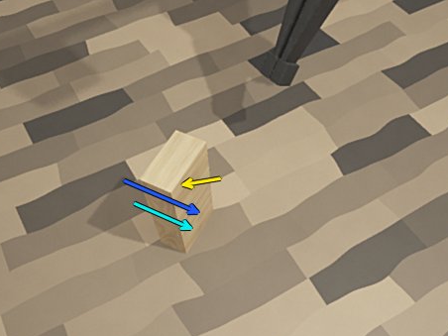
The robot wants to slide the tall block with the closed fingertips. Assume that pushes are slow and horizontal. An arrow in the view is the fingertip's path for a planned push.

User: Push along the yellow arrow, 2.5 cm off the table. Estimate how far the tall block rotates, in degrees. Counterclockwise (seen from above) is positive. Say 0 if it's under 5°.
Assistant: 18
